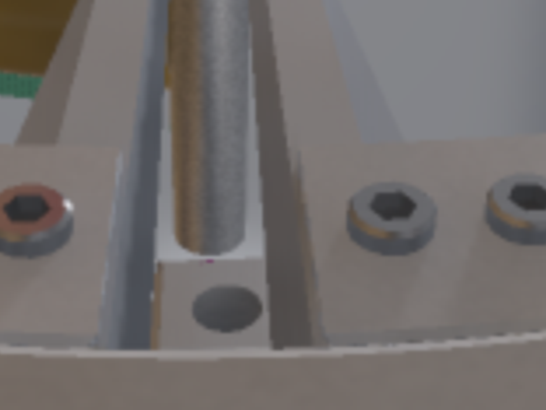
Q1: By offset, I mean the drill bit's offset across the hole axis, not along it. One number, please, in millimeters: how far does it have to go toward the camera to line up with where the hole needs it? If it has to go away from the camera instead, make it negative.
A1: -2 mm

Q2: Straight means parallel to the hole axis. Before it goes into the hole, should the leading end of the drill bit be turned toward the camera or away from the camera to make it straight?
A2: toward

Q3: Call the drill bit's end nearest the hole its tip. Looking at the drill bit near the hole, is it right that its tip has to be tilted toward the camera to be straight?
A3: Yes

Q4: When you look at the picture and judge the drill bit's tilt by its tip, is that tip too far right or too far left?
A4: The tip is too far left.

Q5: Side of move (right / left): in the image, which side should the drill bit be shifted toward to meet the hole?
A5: Right
